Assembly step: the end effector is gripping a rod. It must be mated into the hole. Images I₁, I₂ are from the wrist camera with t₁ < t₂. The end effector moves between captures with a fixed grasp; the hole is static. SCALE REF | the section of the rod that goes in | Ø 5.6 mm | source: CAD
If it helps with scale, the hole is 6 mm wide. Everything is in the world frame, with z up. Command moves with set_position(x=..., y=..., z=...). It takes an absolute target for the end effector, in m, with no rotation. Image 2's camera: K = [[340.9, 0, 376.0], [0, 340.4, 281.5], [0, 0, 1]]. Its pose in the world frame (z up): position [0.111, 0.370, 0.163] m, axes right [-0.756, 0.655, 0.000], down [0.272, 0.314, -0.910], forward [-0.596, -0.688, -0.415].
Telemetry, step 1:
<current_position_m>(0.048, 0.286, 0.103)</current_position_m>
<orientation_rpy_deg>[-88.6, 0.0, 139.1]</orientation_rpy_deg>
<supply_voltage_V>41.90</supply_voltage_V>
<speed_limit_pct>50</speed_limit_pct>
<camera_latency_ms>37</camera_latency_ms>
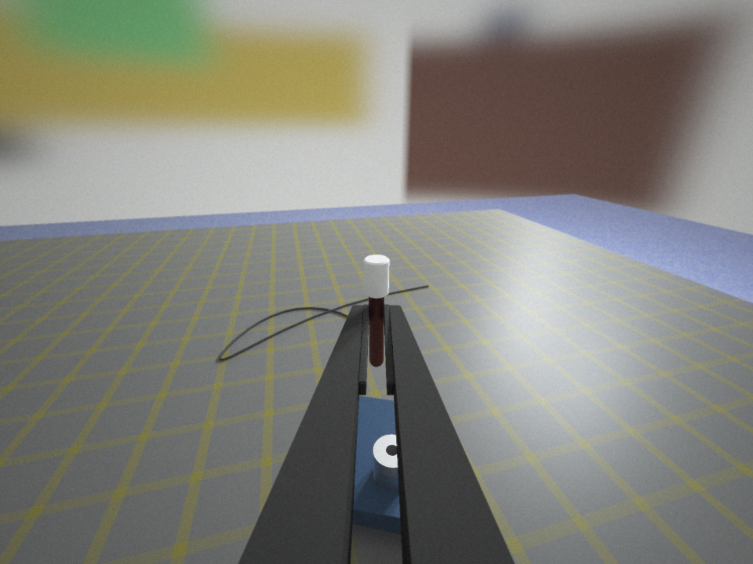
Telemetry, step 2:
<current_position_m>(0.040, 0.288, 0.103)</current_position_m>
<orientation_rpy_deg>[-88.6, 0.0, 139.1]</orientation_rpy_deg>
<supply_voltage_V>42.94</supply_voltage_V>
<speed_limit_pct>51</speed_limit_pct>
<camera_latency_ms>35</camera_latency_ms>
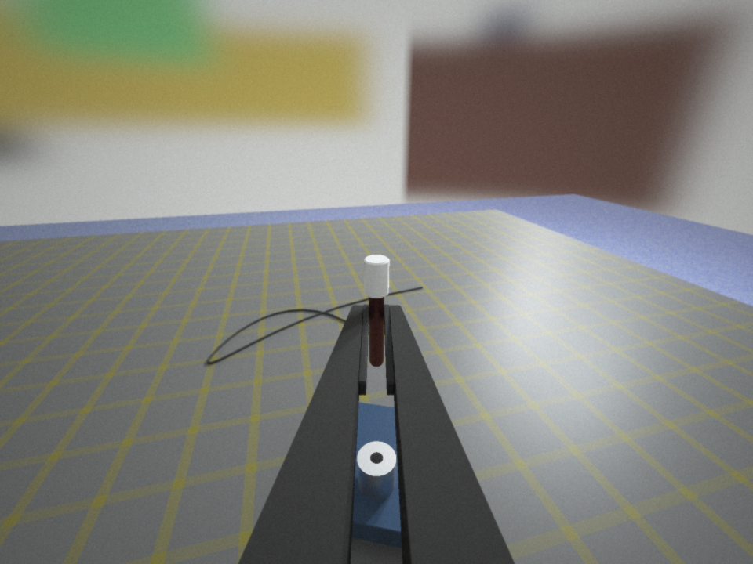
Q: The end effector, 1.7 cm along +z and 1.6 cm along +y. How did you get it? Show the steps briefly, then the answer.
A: Now at (0.040, 0.288, 0.103)
Move by (0.000, 0.016, 0.017)
x: 0.040 + 0.000 = 0.040
y: 0.288 + 0.016 = 0.304
z: 0.103 + 0.017 = 0.120
Final answer: set_position(x=0.040, y=0.304, z=0.120)
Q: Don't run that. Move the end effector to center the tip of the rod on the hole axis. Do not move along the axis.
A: set_position(x=0.040, y=0.288, z=0.103)
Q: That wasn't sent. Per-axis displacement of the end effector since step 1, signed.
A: (-0.008, 0.002, 0.000)
